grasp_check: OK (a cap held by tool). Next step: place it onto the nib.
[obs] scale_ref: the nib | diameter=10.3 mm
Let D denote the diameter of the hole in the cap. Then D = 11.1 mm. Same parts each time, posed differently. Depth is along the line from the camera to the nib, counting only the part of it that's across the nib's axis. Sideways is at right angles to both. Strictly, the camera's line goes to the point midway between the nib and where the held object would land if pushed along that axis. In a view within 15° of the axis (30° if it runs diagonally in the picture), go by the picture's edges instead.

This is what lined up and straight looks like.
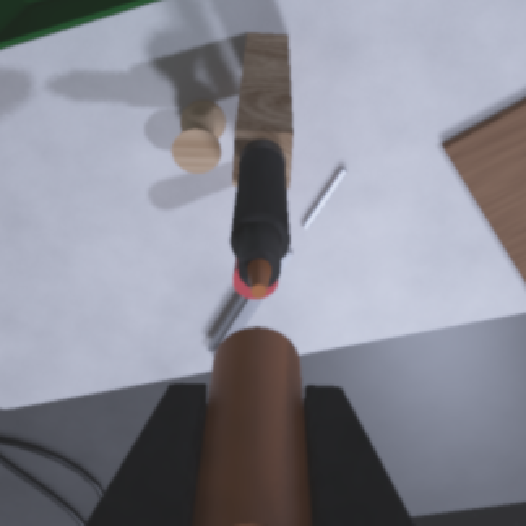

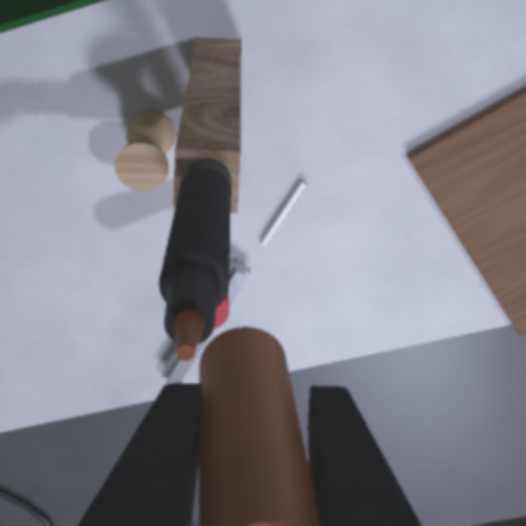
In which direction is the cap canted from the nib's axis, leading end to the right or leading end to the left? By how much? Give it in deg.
3 degrees left
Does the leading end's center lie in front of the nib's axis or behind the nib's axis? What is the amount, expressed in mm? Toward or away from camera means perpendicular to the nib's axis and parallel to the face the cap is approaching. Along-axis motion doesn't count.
0.3 mm behind
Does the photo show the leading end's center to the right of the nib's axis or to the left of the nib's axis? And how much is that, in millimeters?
9.6 mm right
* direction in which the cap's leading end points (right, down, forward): [-0.11, -0.25, 0.96]

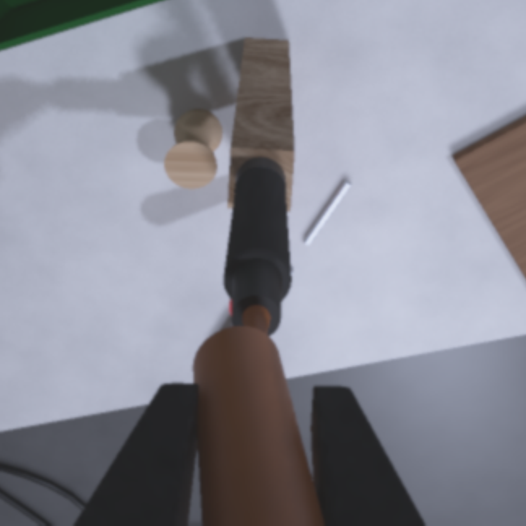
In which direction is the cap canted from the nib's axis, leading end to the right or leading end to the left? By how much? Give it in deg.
8 degrees left
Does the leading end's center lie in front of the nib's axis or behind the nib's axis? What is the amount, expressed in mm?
0.3 mm behind
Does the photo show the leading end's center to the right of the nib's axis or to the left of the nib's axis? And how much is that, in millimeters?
3.0 mm left
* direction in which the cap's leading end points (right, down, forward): [-0.16, -0.27, 0.95]

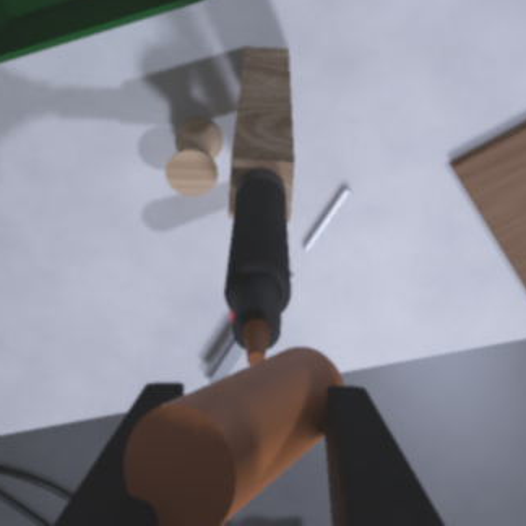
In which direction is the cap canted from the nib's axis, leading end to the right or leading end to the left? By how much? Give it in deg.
23 degrees right
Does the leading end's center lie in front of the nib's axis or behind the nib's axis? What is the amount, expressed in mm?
0.5 mm behind
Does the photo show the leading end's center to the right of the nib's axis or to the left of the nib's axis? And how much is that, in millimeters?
8.1 mm right
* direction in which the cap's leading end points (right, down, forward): [0.38, 0.12, 0.92]

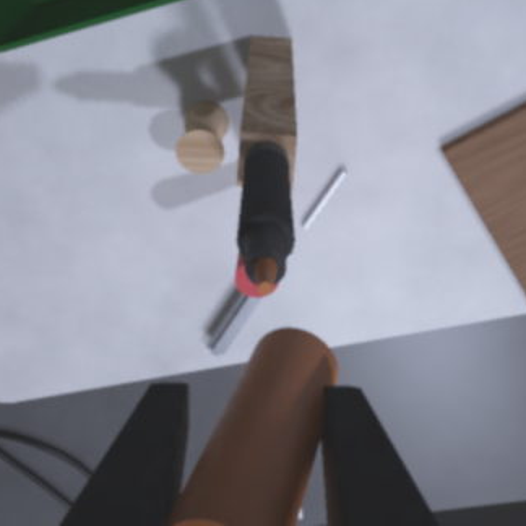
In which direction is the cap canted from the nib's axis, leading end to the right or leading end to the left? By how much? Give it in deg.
15 degrees right
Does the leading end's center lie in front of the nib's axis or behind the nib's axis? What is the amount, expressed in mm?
2.1 mm in front
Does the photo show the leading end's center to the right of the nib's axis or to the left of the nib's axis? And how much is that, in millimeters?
5.2 mm right
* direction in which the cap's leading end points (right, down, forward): [0.24, -0.26, 0.94]

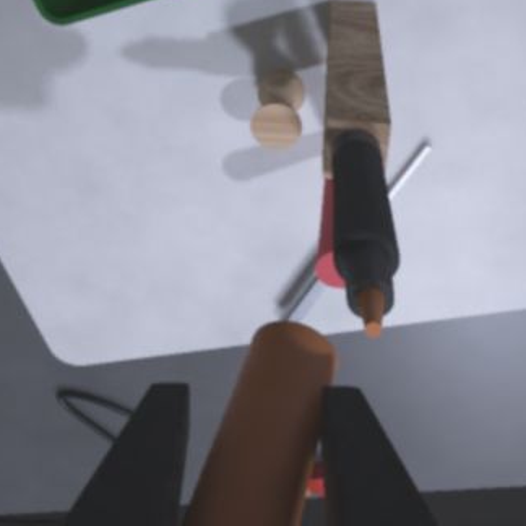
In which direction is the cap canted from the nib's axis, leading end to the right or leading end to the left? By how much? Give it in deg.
12 degrees right
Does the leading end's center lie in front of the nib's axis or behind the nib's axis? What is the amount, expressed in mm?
3.8 mm in front
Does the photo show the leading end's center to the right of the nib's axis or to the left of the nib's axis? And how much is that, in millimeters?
13.5 mm left
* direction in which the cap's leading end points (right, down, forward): [0.25, -0.50, 0.83]

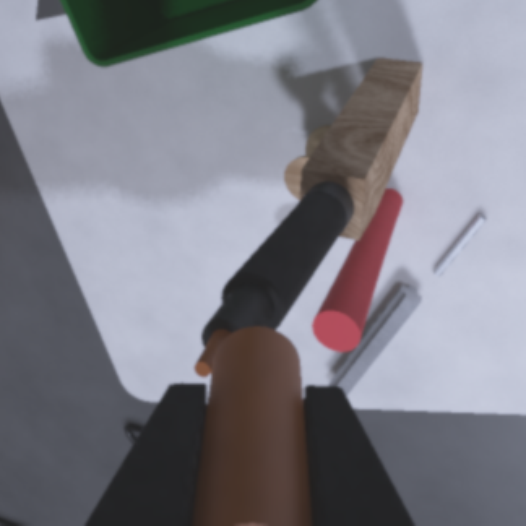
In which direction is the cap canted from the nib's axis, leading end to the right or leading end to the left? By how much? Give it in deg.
17 degrees left
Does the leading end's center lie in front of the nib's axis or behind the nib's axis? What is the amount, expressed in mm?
10.1 mm in front
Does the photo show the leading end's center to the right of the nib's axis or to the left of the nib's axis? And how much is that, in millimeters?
7.0 mm right
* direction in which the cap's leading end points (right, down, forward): [-0.02, -0.25, 0.97]

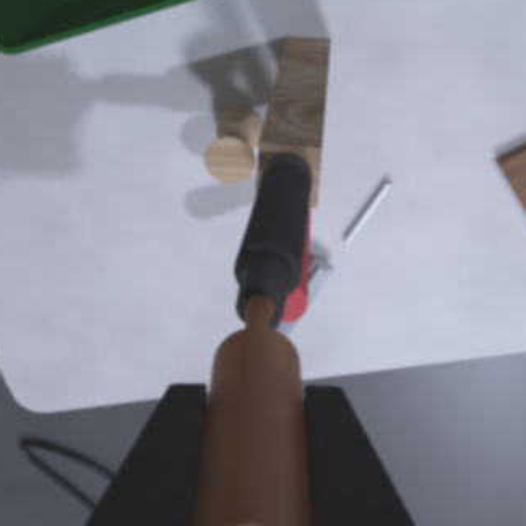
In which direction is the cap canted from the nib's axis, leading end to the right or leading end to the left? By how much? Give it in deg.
5 degrees left
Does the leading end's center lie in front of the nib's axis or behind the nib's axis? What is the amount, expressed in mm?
0.8 mm behind
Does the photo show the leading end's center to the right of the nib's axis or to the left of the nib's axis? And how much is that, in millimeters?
1.5 mm right
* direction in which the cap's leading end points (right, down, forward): [-0.02, -0.25, 0.97]
